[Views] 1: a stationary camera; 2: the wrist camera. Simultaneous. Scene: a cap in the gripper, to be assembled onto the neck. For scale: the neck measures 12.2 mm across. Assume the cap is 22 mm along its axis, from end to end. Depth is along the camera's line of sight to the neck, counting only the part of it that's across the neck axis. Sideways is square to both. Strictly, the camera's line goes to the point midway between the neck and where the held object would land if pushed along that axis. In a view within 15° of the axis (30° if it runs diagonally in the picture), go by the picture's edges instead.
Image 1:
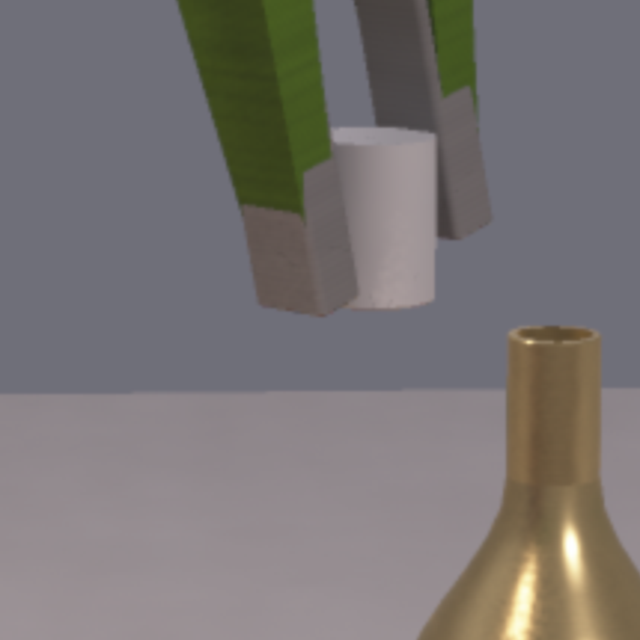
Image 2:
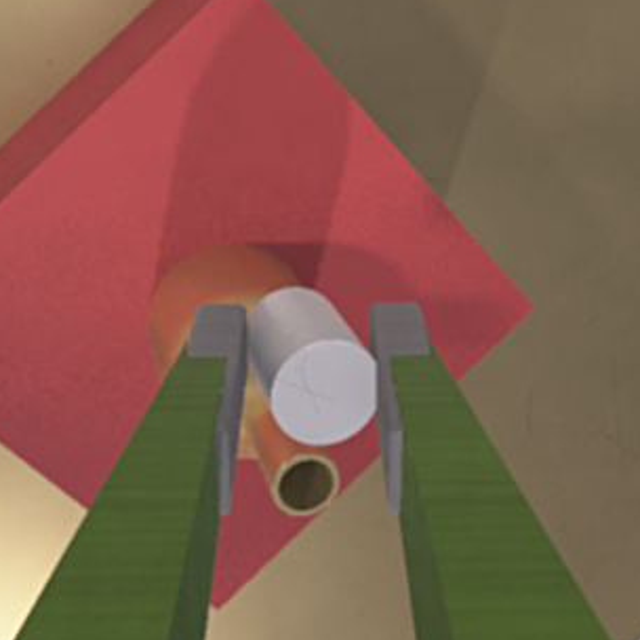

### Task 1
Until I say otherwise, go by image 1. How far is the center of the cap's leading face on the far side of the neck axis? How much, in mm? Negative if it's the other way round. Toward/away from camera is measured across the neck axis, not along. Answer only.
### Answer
17.0

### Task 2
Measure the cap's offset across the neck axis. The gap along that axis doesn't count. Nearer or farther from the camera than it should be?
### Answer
farther

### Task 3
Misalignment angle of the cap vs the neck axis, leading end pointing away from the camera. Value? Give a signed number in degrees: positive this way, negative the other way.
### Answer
0

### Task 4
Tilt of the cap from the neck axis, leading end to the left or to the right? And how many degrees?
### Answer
0°

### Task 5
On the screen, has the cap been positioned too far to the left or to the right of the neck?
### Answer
It has been positioned too far to the left.

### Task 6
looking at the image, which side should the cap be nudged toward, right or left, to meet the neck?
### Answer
right

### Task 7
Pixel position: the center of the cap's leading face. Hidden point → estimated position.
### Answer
[373, 298]

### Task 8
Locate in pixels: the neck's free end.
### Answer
[554, 333]

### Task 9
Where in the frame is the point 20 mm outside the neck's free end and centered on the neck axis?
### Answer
[556, 181]

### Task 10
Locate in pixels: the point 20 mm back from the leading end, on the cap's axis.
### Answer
[374, 150]

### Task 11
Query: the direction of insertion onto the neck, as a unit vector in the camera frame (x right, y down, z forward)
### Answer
[0.00, 0.99, 0.13]

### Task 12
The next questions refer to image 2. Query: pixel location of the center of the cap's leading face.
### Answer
[290, 334]

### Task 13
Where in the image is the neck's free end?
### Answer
[306, 485]

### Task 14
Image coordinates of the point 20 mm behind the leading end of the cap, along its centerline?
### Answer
[323, 387]

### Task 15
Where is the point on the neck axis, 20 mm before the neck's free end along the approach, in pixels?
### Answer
[337, 552]

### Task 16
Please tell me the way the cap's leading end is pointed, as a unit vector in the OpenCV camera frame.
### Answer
[-0.26, -0.28, 0.92]

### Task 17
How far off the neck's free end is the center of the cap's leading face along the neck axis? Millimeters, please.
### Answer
1.1 mm

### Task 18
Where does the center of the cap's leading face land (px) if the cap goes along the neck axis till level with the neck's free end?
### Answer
[289, 331]

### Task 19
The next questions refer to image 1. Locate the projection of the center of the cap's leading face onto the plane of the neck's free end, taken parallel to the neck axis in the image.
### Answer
[373, 307]
